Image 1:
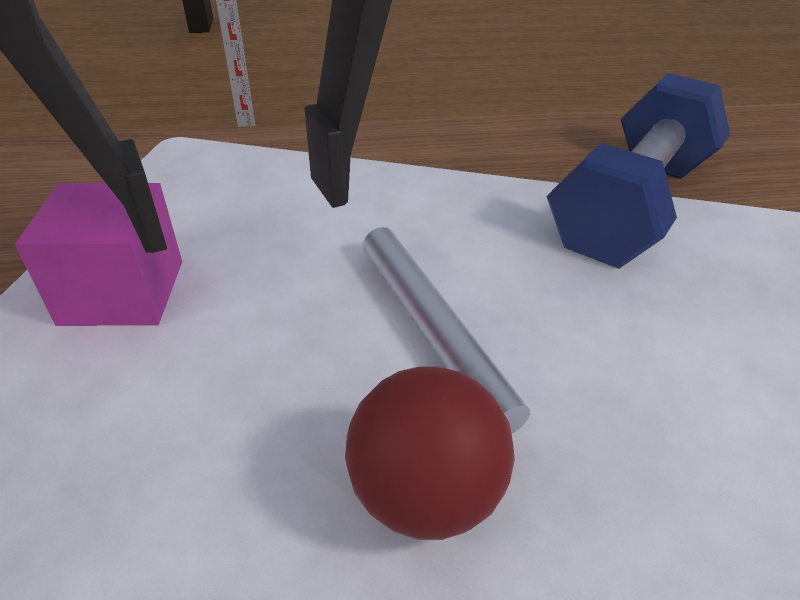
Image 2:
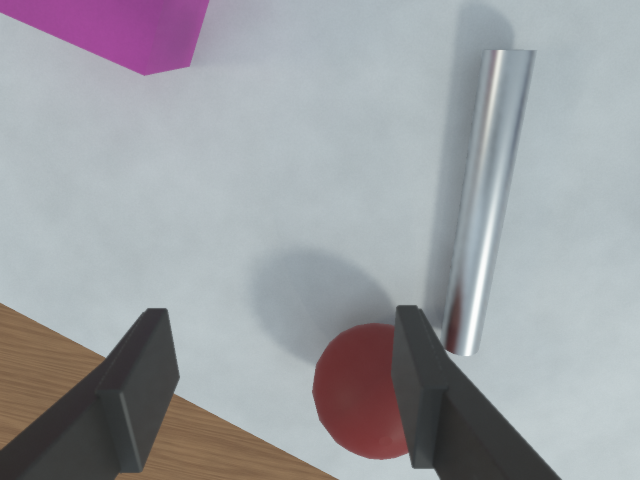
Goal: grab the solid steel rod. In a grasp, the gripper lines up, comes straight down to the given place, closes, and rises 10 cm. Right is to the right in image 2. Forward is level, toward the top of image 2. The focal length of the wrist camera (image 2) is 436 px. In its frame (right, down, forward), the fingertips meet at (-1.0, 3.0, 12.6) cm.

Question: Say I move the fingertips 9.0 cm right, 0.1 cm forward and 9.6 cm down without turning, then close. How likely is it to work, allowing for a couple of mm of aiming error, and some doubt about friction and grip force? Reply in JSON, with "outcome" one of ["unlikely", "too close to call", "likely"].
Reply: {"outcome": "likely"}

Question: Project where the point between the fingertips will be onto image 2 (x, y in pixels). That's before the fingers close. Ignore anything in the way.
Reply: (480, 216)

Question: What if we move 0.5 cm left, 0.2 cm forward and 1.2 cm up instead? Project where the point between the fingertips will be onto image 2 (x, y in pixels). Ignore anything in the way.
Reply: (262, 365)

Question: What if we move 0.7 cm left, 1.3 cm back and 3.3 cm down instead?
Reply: (273, 314)

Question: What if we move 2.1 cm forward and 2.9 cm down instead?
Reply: (287, 235)

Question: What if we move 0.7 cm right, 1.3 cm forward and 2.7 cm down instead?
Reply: (307, 261)
